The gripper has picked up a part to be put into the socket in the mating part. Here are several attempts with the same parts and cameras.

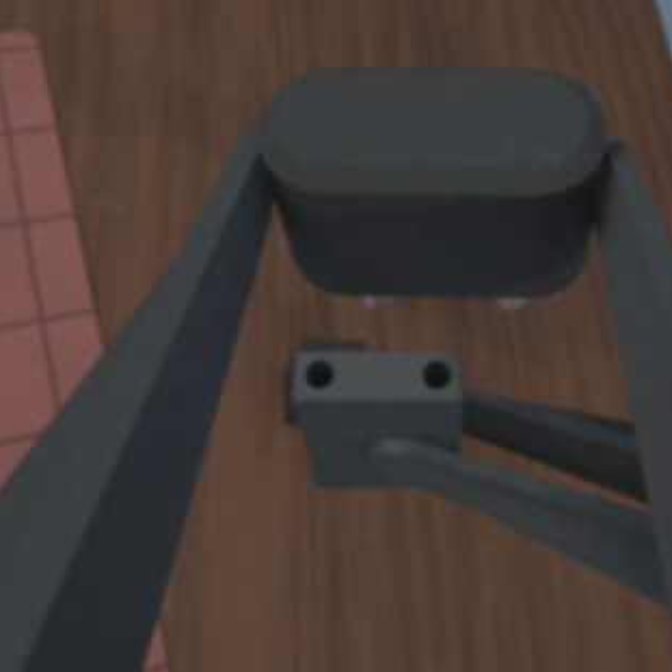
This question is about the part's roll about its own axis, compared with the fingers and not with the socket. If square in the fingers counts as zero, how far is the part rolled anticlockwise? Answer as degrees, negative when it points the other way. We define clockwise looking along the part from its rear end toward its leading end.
0

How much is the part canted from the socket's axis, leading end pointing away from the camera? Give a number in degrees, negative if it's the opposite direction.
-1

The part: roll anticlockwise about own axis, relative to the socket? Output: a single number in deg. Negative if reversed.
-2

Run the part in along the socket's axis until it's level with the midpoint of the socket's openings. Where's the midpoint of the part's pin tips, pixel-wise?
(442, 370)

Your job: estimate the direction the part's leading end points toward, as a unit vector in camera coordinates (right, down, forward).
[0.04, 0.60, 0.80]

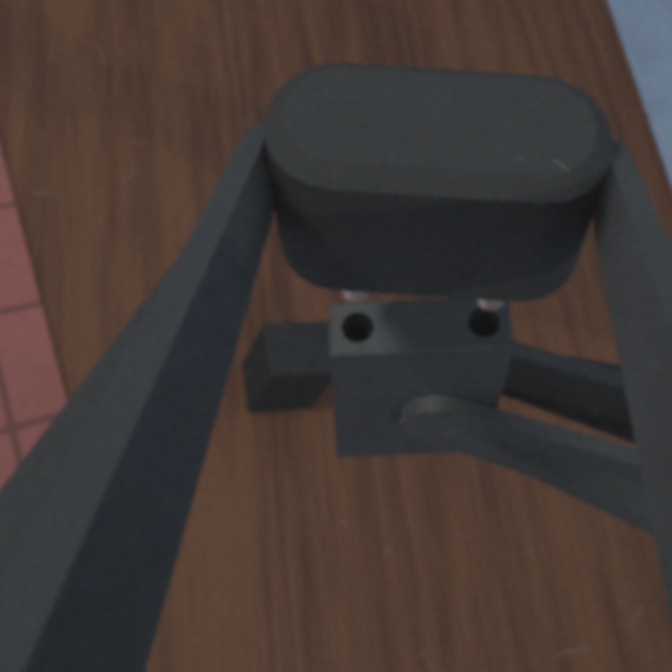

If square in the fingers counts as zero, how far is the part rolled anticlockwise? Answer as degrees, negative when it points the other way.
-1

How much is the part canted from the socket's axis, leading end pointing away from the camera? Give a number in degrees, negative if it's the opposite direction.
0

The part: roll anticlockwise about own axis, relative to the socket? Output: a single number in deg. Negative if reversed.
-6

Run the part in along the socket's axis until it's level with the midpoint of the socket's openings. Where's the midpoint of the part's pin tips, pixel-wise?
(420, 324)

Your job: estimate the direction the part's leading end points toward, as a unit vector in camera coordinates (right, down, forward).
[-0.04, 0.59, 0.81]

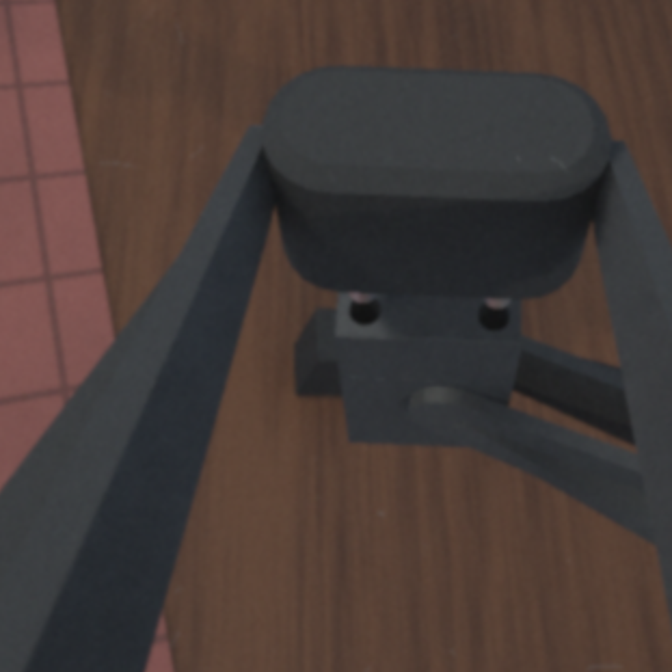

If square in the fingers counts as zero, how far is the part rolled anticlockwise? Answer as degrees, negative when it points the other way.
0

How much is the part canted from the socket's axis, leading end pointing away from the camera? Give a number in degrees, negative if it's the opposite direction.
0

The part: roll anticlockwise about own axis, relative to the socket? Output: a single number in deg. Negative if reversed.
0

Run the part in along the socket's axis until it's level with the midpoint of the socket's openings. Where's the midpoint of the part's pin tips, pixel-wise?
(429, 312)

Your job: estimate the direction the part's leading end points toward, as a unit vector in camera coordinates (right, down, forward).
[-0.01, 0.59, 0.81]
